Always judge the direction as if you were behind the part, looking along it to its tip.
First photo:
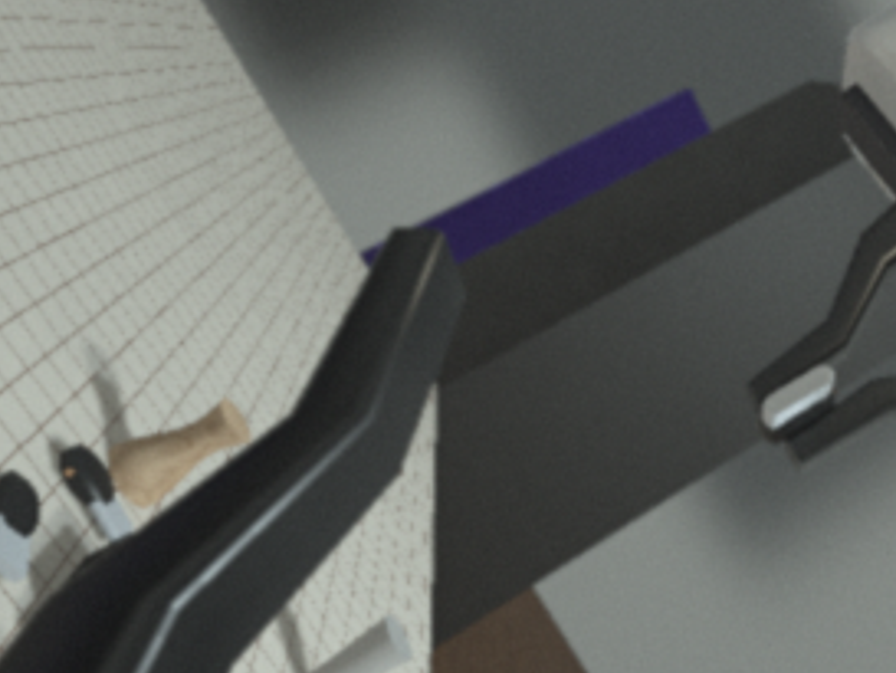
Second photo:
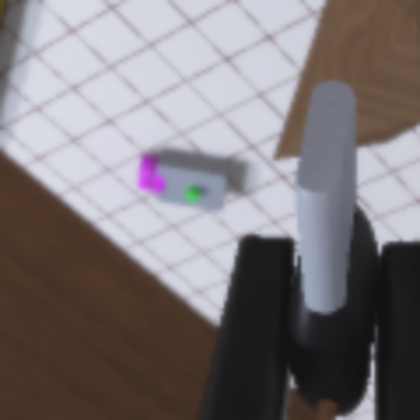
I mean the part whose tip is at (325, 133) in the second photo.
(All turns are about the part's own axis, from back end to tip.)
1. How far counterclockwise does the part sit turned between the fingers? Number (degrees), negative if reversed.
4
